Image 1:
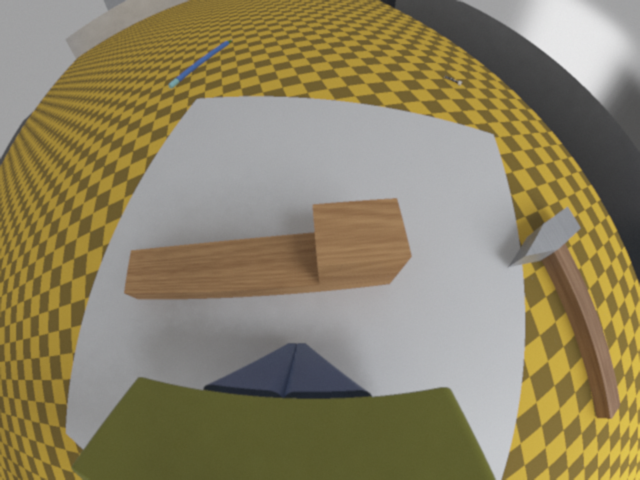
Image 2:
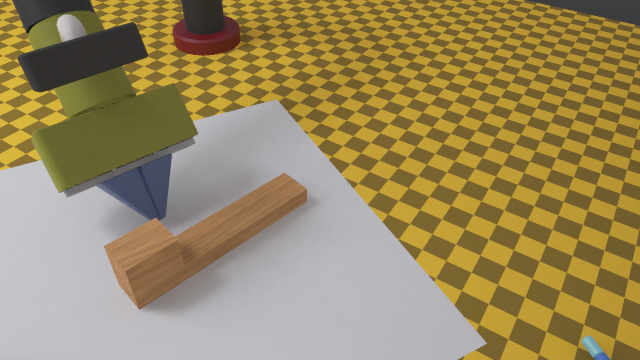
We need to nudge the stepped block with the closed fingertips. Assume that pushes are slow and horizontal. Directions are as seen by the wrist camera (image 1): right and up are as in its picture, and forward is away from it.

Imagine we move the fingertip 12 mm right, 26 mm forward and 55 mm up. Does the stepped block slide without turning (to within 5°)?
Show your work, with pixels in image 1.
The push goes from (297, 350) to (321, 242).
In image 1, it goes mostly up.
The center of mass is at (274, 261). Projected to the push's height, it's at (277, 266).
The push's line passes right of the center of mass.
Pushing up, right of the center of mass, turns it counterclockwise.
Answer: No
